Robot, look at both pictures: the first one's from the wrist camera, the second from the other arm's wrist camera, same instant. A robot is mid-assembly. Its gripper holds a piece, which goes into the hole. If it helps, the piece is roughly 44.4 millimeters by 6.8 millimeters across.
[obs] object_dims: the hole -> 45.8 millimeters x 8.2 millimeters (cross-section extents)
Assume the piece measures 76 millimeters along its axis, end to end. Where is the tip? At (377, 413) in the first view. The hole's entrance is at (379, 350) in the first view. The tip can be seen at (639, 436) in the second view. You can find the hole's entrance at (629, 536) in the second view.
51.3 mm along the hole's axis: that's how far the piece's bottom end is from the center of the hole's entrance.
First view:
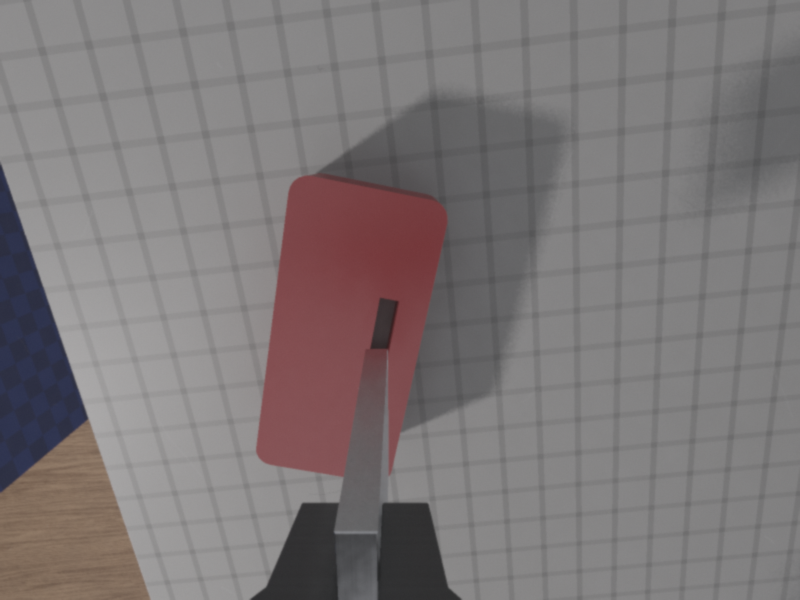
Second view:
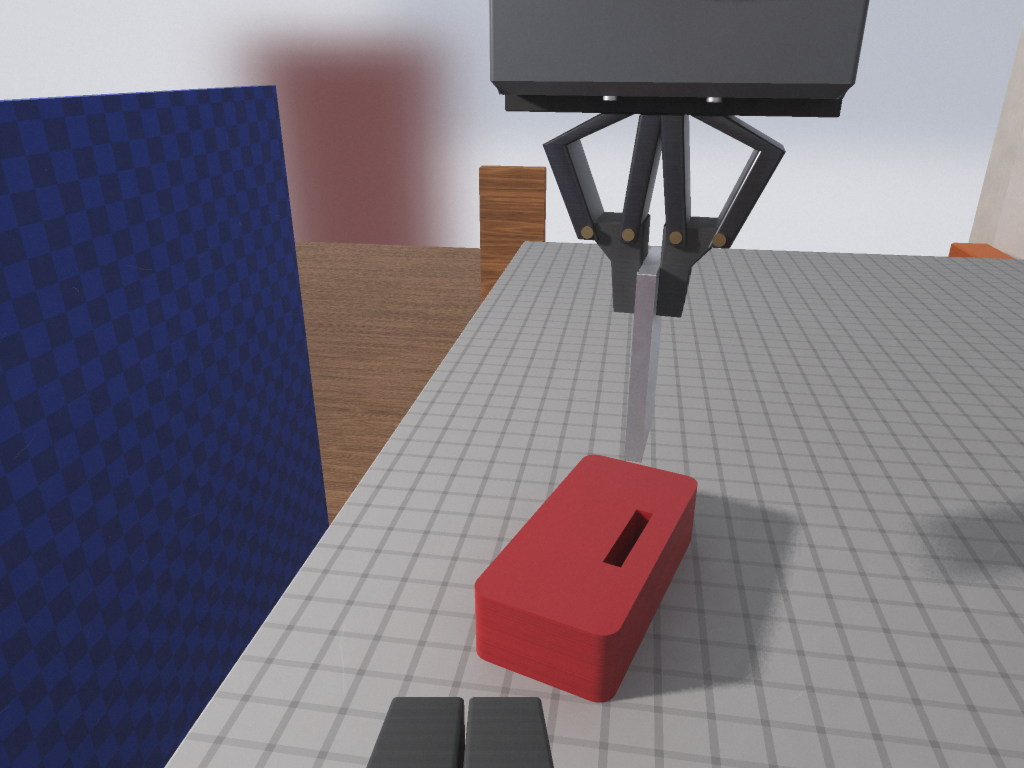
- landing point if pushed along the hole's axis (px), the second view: (631, 537)
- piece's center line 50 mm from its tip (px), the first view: (368, 527)
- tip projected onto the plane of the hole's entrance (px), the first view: (382, 351)
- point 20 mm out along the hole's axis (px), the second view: (632, 498)

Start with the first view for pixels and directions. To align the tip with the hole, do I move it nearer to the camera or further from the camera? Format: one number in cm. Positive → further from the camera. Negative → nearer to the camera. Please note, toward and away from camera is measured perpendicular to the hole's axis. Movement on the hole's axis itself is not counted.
-0.05

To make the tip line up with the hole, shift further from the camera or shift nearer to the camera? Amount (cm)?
nearer, 0.05 cm
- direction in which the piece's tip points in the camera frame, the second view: [0.00, 0.91, 0.41]

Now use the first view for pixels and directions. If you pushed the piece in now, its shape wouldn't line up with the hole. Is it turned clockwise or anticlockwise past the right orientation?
It's turned anticlockwise past it.

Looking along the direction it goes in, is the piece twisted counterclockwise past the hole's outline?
Yes.
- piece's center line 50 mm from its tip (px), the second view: (648, 324)
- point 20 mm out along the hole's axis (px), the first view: (377, 370)
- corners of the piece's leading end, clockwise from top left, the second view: (638, 413), (653, 415), (641, 462), (624, 460)

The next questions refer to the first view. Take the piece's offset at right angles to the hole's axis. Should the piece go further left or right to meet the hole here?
left

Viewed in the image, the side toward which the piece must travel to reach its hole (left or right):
Left
